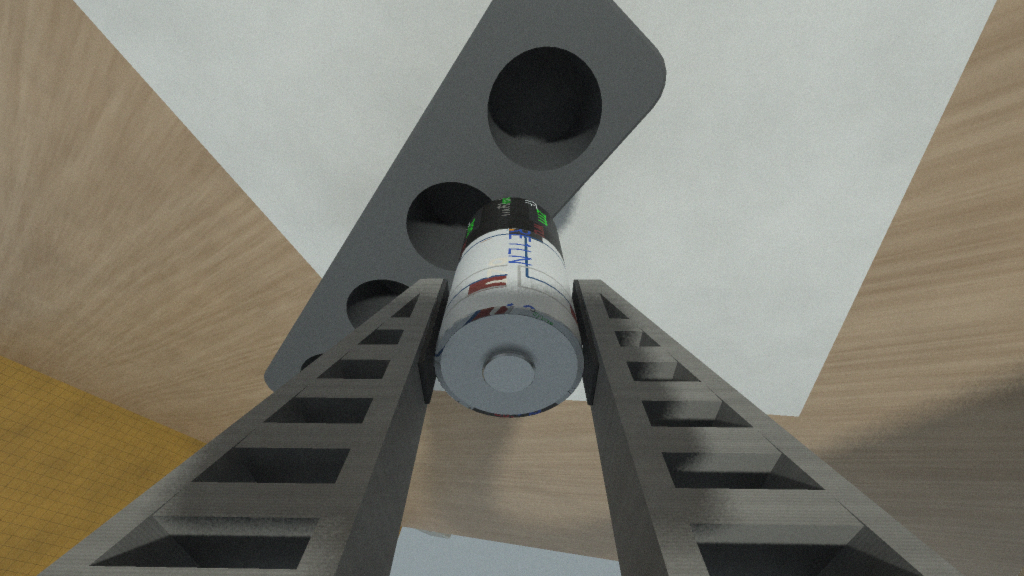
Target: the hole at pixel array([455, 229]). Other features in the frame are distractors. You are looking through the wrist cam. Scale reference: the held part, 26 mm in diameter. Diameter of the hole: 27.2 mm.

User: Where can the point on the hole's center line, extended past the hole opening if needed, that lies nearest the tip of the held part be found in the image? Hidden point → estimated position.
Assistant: (454, 232)
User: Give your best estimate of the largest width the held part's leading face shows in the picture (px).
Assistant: 92 px
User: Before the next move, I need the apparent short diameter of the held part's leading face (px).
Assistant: 84 px
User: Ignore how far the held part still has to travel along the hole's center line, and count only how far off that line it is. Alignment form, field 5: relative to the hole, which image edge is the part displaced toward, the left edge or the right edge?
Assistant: Right edge
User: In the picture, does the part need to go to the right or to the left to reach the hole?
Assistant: It needs to go to the left.
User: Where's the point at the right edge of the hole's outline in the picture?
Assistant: (502, 237)
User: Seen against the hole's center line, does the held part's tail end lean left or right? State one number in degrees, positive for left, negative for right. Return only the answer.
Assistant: 0.4
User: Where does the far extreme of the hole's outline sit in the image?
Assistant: (450, 270)
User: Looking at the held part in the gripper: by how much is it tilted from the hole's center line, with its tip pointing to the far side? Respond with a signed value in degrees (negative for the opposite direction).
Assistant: 0.2
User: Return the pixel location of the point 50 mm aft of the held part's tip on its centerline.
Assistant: (508, 369)
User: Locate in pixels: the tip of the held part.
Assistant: (511, 241)
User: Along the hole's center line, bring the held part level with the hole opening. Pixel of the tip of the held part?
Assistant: (512, 239)
